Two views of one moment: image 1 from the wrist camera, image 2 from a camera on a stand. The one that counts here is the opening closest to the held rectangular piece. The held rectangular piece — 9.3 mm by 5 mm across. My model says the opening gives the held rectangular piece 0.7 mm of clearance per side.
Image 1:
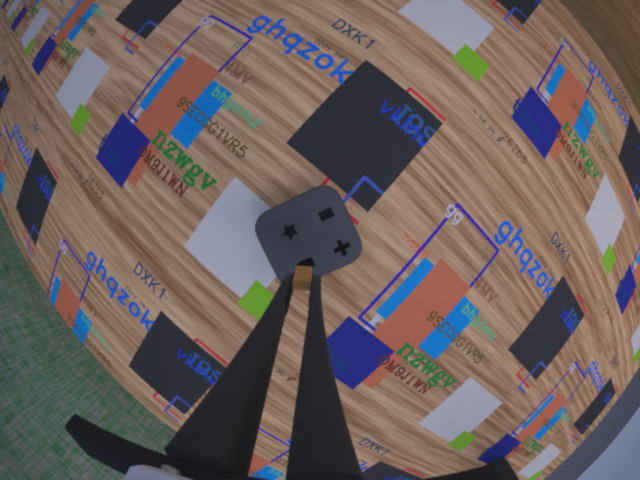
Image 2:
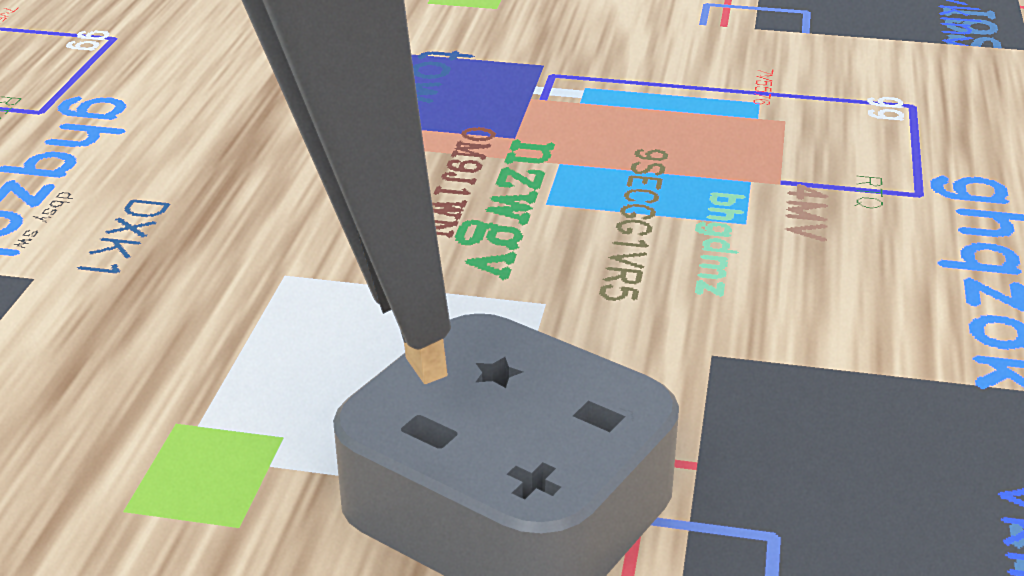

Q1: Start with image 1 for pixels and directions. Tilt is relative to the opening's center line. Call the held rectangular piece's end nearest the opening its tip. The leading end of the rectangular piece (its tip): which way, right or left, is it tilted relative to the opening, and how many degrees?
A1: Left, 2°

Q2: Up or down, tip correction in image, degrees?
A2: Down 5°

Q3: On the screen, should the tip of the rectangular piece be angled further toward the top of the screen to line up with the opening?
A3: No

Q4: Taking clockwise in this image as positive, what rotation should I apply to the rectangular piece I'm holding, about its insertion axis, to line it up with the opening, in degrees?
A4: -28°

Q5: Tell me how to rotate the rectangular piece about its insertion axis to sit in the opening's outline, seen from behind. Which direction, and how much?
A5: Counterclockwise, 28 degrees
